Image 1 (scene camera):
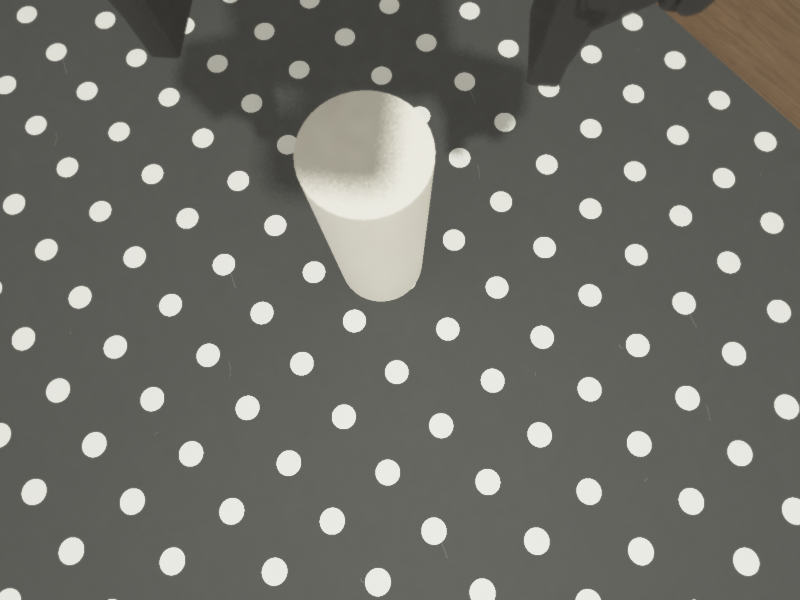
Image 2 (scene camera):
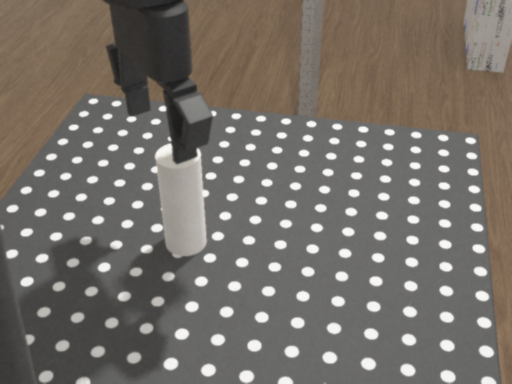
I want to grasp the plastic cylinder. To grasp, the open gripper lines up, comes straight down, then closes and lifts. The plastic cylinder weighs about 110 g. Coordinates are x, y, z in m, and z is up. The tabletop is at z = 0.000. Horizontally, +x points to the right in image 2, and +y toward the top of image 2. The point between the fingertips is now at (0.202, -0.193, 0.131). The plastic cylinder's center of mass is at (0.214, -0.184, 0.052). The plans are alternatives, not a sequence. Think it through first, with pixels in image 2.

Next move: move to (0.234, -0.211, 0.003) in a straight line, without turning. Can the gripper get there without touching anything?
Path of the gripper's tip: (161, 134) to (204, 258)
Height above the table: 0.131 m to 0.003 m
After 0.075 m, a finger hits the plastic cylinder at (170, 162).
Answer: No

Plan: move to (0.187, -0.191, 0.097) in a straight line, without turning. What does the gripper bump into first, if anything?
Path of the gripper's tip: (161, 134) to (147, 166)
Height above the table: 0.131 m to 0.097 m
Nothing is in the way.
Answer: Nothing

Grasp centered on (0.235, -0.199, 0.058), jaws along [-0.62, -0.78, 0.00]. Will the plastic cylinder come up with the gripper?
Open fingertips: (173, 228) and (231, 185)
Their height above the table: 0.058 m
Way in: clear.
The fingers overlap it by 0.045 m from their tips.
They meet a corner or a slope.
That's too steep for friction to hold.
Answer: No

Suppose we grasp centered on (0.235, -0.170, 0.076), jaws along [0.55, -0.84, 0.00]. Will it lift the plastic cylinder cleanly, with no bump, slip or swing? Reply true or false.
Open fingertips: (184, 150) and (226, 192)
Their height above the table: 0.076 m
Way in: clear.
The fingers overlap it by 0.027 m from their tips.
They only catch its edge, so the first finger pushes it aside.
Answer: false

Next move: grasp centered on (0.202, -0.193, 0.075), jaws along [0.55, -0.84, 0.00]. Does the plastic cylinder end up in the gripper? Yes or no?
Open fingertips: (147, 165) and (188, 209)
Their height above the table: 0.075 m
Way in: clear.
The fingers overlap it by 0.028 m from their tips.
Width at the pads: 0.037 m
Once gripped, the pads press on it about 15° from head-on.
Weight: about 110 g
Center of mass: (182, 200), 0.014 m horizontally from the middle of where it's gripped
The pads can hold that.
Answer: Yes

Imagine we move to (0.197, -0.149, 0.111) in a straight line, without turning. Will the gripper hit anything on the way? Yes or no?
Path of the gripper's tip: (161, 134) to (162, 126)
Height above the table: 0.131 m to 0.111 m
Nothing is in the way.
Answer: No
